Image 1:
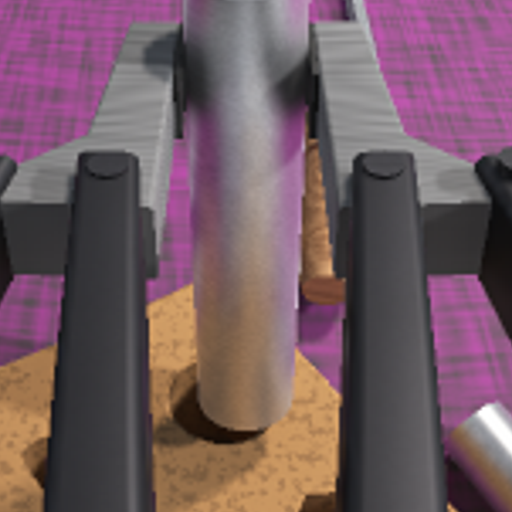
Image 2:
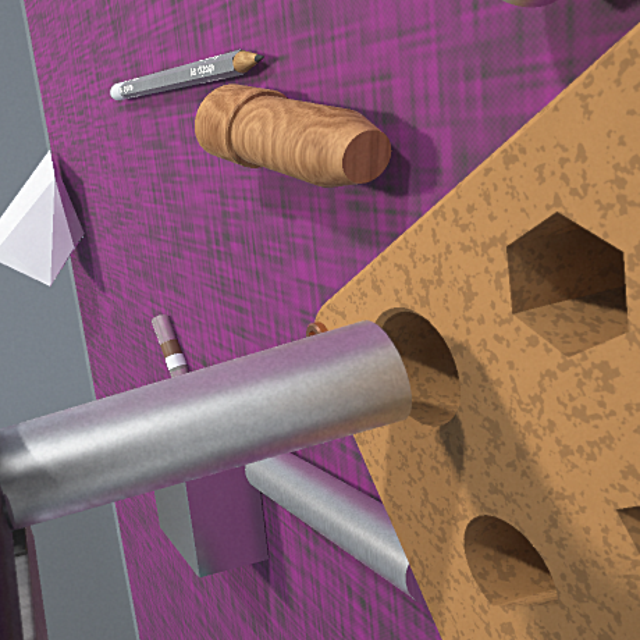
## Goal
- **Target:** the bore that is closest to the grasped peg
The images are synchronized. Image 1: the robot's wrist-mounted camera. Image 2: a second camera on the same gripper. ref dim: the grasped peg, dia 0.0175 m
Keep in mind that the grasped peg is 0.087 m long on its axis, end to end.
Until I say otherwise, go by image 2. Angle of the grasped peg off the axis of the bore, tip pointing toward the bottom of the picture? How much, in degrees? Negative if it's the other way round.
-2
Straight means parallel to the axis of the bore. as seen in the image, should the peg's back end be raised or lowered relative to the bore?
it should be raised.
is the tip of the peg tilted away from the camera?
no
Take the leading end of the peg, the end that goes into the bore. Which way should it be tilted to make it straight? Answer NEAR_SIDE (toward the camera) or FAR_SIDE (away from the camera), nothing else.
FAR_SIDE
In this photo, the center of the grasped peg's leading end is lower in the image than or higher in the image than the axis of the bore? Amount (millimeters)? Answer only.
Higher, 1 mm
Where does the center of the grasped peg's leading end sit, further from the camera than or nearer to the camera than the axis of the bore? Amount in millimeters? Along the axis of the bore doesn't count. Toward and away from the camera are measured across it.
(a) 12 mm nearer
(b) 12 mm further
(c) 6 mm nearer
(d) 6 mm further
c
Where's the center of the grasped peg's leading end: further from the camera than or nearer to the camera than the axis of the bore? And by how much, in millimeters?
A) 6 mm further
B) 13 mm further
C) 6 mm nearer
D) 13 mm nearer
C
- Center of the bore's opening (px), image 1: (221,397)
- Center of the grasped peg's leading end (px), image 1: (245,395)
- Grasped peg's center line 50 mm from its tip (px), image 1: (245,189)
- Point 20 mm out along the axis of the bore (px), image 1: (233,342)
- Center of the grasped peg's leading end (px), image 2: (382,370)
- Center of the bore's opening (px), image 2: (411,370)
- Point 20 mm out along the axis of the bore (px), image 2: (304,397)
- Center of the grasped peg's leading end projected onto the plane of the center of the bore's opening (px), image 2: (428,358)
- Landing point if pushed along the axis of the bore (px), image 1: (240,417)
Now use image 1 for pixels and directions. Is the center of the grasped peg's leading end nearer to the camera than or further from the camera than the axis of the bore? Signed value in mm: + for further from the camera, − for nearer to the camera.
-4
